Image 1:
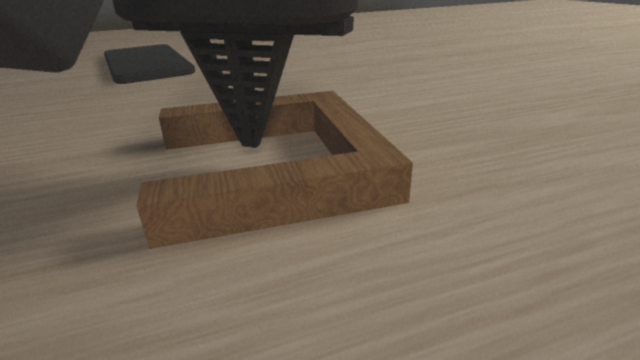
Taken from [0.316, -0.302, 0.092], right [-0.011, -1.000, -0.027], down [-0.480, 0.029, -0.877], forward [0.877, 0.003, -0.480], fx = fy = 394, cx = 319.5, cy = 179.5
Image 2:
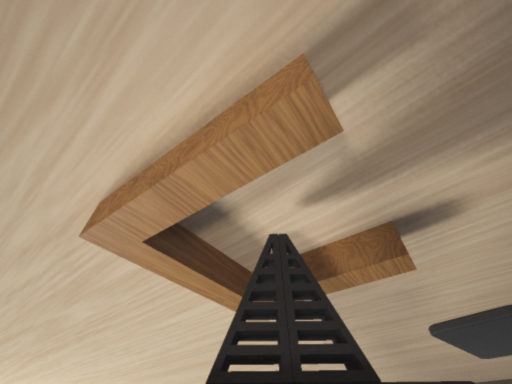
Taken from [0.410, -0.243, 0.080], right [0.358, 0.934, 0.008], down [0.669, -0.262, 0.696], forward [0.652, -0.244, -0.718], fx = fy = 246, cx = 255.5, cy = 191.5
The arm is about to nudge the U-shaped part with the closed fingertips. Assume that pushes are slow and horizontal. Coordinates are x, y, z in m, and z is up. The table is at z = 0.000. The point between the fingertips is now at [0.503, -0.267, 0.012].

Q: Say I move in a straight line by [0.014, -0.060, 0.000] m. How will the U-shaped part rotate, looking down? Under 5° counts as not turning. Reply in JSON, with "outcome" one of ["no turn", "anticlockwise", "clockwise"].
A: {"outcome": "no turn"}

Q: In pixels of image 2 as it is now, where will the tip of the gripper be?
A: [183, 273]

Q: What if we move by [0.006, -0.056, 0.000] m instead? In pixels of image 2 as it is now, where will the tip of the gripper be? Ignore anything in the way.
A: [183, 265]

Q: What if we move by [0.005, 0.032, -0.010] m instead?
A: [342, 209]

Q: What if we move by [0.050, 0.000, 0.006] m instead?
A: [304, 291]

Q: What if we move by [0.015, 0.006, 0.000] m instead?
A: [298, 250]

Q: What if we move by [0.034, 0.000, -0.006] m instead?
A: [293, 259]
